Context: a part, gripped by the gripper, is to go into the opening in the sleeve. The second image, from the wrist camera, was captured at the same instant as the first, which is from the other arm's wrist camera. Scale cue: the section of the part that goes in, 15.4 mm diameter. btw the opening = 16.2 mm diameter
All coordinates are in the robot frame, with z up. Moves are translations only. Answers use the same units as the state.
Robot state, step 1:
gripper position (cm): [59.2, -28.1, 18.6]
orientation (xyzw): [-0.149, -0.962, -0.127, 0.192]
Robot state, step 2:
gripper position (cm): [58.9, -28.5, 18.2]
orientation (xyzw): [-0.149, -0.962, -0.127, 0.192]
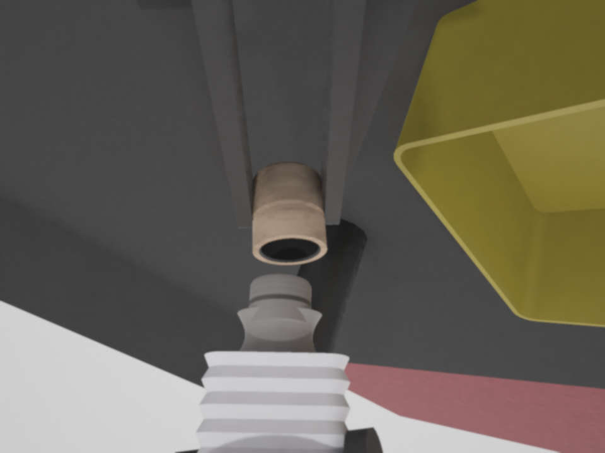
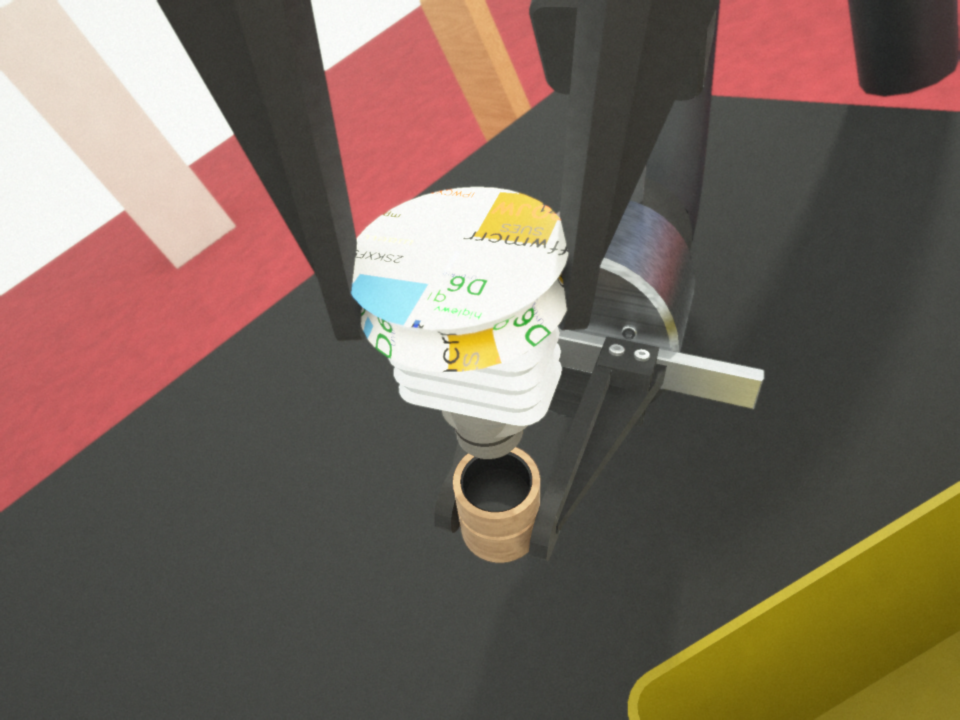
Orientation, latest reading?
[-0.149, -0.962, -0.127, 0.192]

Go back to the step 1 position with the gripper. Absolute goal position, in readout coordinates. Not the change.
[59.2, -28.1, 18.6]
